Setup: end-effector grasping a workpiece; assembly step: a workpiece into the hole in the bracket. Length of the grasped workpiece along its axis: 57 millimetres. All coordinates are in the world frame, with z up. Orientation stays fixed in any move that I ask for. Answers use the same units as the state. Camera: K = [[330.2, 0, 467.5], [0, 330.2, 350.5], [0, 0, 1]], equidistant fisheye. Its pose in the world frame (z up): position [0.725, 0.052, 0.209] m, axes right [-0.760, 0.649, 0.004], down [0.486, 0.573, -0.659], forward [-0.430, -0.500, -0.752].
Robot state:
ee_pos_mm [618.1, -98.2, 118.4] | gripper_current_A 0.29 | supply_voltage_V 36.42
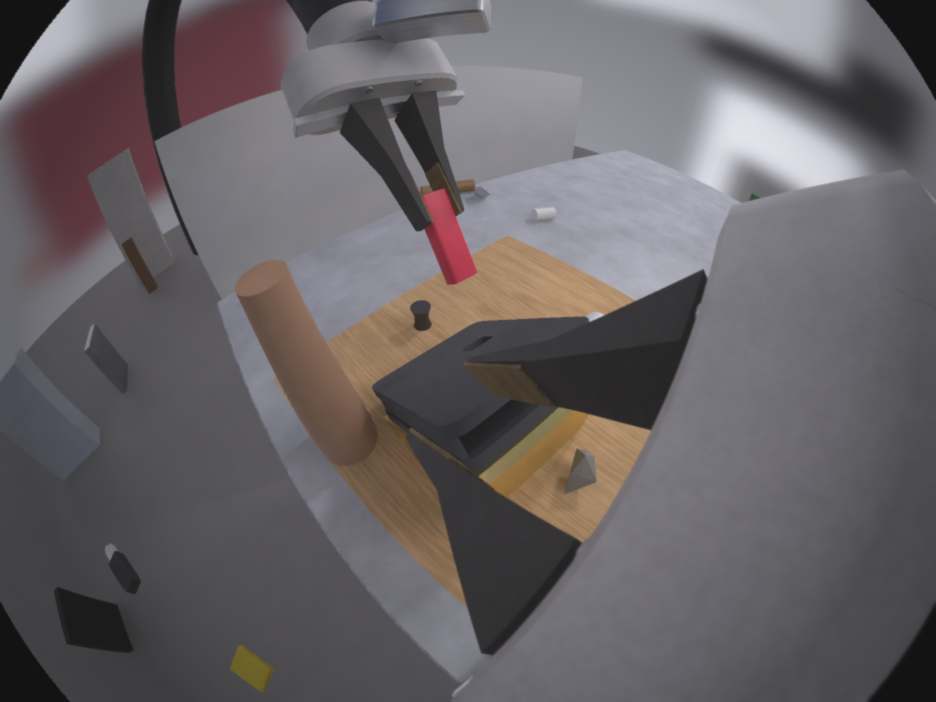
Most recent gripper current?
0.29 A
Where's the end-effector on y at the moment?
-98.2 mm
